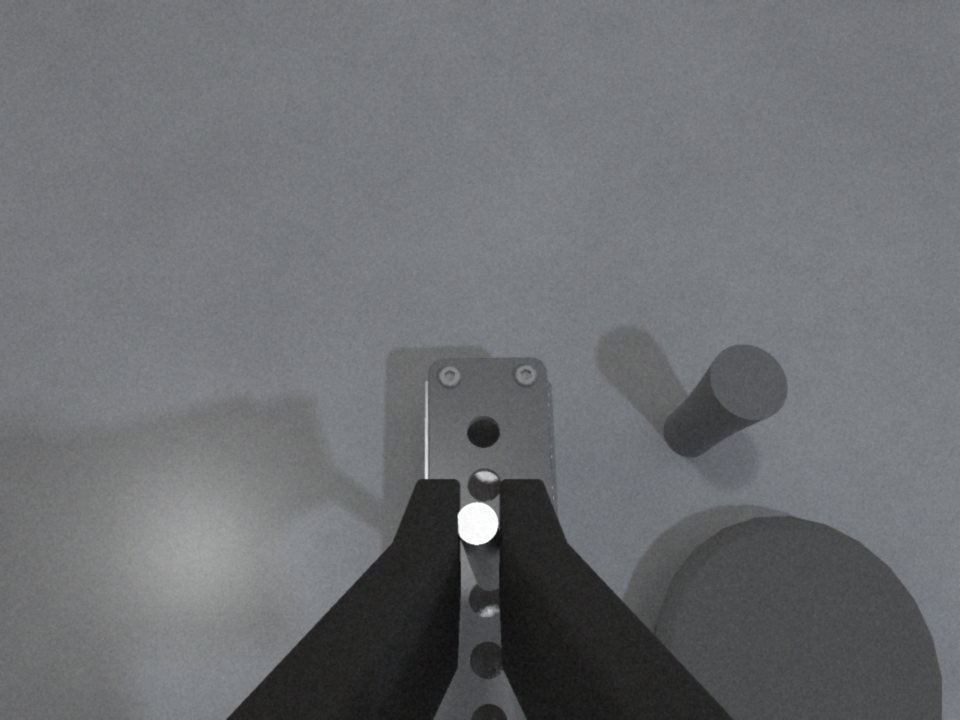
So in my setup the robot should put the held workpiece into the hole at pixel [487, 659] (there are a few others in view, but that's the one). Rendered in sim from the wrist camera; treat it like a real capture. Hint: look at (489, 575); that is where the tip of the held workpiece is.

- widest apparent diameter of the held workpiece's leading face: 30 px
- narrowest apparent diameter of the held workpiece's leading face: 29 px
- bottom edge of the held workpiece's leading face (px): (490, 590)
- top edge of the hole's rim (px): (487, 640)

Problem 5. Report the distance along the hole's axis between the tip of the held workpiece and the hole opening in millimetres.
Unclear from nearly end-on: roughly 1 to 23 mm. A side view would settle it.
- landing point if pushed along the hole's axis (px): (489, 585)

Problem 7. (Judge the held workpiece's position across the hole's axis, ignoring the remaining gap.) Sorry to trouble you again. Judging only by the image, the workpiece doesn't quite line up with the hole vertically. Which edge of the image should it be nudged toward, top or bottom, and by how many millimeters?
Bottom, 16 mm

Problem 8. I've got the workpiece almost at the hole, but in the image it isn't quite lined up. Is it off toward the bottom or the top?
top

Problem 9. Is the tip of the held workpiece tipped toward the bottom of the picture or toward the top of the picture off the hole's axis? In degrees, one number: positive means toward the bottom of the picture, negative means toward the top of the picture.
0

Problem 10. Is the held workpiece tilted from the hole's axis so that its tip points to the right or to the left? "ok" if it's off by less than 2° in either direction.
right

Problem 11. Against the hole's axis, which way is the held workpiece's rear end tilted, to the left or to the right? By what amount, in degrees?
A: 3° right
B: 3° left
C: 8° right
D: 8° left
B
